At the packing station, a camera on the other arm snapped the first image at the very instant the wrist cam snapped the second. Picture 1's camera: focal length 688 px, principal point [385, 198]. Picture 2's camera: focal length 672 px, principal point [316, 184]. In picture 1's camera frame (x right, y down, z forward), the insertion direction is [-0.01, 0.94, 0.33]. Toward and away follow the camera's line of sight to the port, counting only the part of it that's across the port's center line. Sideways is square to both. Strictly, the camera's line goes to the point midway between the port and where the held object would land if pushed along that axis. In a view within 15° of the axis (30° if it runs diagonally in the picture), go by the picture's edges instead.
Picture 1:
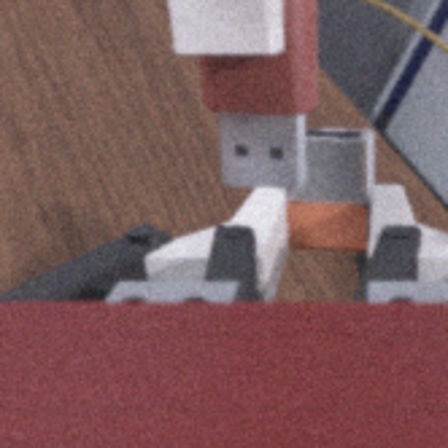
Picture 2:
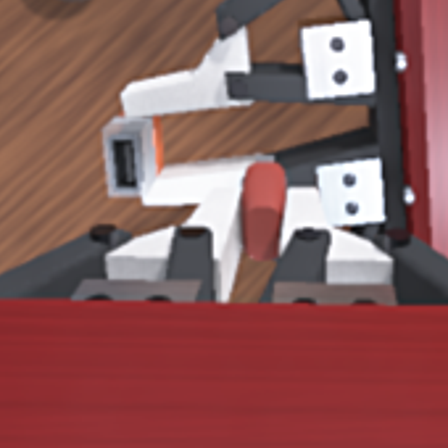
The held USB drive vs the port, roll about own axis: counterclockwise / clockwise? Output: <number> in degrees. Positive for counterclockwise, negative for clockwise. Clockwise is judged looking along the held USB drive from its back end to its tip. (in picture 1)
0
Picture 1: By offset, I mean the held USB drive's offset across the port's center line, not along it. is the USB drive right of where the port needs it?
no
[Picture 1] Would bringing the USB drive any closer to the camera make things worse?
Yes
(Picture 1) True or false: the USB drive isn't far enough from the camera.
True
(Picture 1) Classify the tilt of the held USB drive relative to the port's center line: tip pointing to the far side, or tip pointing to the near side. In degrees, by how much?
Far side, 3 degrees
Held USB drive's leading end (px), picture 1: [265, 183]
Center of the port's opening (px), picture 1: [329, 134]
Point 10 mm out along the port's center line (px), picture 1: [328, 84]
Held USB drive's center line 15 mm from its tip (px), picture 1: [260, 87]
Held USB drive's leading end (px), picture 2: [265, 178]
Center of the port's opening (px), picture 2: [124, 164]
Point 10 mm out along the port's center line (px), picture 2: [113, 178]
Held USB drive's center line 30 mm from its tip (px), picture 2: [263, 226]
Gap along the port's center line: 0.3 mm
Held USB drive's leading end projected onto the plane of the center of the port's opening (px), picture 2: [265, 178]
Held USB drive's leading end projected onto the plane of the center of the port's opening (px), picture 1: [265, 185]
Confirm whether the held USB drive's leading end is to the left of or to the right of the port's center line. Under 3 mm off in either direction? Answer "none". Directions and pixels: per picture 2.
Right
